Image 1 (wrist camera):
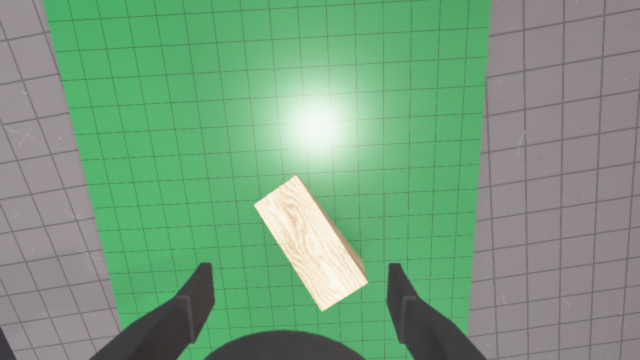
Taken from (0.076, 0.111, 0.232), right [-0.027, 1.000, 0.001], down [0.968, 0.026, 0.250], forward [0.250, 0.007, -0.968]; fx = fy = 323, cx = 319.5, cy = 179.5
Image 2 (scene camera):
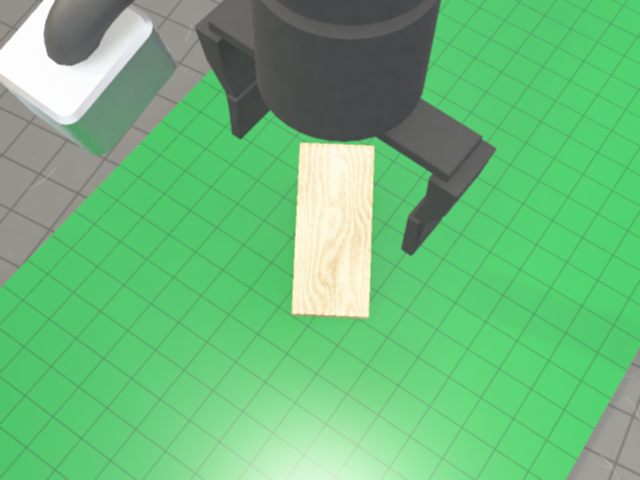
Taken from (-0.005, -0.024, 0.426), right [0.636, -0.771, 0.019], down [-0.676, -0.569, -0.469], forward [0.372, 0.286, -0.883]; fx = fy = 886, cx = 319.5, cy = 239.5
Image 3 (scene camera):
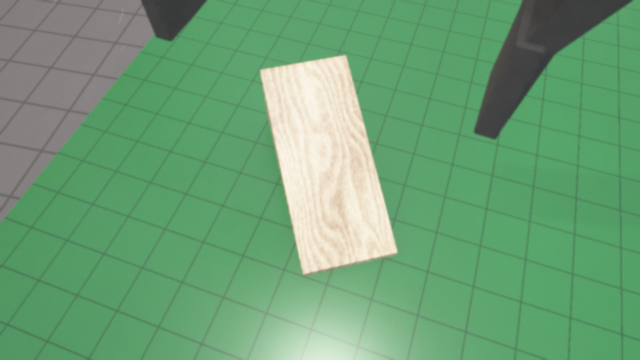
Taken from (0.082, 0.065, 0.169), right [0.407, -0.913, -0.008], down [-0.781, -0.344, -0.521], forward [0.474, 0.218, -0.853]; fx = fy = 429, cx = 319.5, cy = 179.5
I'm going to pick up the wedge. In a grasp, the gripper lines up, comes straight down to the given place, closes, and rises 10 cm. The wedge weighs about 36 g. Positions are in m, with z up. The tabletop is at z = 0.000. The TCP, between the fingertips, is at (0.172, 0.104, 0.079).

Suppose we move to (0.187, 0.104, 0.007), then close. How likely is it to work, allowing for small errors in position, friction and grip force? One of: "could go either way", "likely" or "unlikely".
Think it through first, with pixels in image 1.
Open fingertips: (245, 247) and (366, 247)
Their height above the table: 0.007 m
Way in: clear.
The fingers overlap it by 0.023 m from their tips.
Width at the pads: 0.058 m
Once gripped, the pads press on it head-on.
Weight: about 36 g
Center of mass: (318, 250), 0.003 m horizontally from the middle of where it's gripped
The pads can hold that.
Answer: likely

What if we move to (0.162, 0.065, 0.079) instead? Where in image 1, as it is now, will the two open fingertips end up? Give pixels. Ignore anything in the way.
(137, 264) and (313, 264)

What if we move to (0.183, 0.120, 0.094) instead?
(237, 320) and (423, 321)
